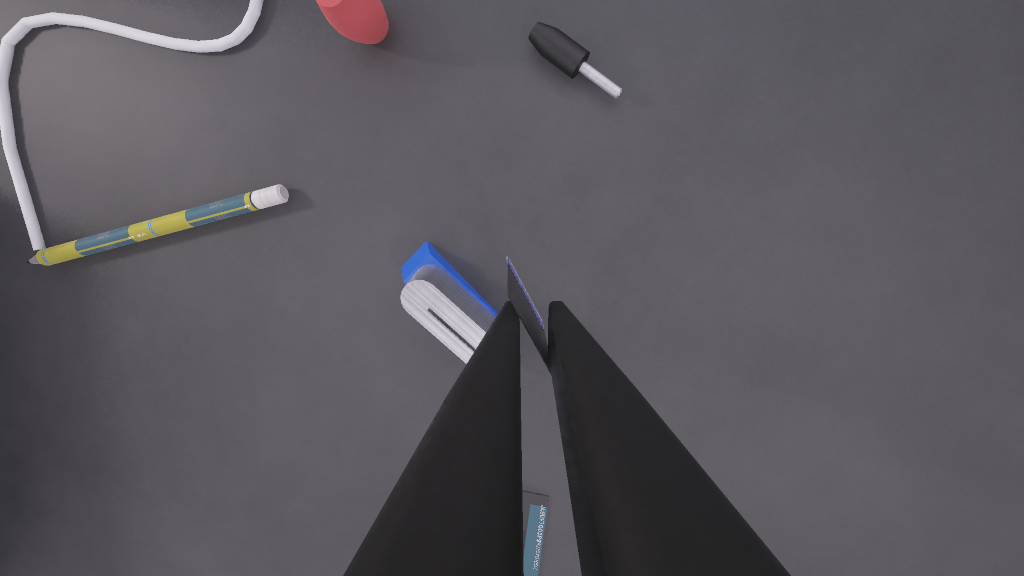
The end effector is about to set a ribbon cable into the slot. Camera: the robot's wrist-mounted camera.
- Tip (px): (524, 289)
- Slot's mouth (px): (454, 333)
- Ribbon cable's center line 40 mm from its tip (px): (530, 332)
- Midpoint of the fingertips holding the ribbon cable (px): (533, 327)
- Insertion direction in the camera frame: [0.01, -0.28, 0.96]
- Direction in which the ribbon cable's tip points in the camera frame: [-0.01, -0.28, 0.96]
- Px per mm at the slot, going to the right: 2.8
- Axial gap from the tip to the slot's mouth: 9.4 mm
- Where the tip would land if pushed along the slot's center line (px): (524, 281)
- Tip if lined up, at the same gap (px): (451, 342)

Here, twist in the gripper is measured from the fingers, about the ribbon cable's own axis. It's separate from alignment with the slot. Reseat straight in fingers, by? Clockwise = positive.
+27°

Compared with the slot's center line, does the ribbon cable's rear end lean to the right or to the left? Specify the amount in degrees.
Right, 1°

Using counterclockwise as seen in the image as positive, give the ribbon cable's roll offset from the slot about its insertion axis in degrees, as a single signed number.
-18

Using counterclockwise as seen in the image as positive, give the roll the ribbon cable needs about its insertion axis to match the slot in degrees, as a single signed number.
18

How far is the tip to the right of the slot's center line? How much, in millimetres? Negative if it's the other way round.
21.3

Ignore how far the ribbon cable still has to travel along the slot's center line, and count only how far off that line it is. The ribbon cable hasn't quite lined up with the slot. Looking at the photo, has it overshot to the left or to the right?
It has overshot to the right.

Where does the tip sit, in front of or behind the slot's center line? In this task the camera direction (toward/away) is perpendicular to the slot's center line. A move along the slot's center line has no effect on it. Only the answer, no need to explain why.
In front

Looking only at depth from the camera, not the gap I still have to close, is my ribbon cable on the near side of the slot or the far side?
It's on the near side.
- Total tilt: 1°
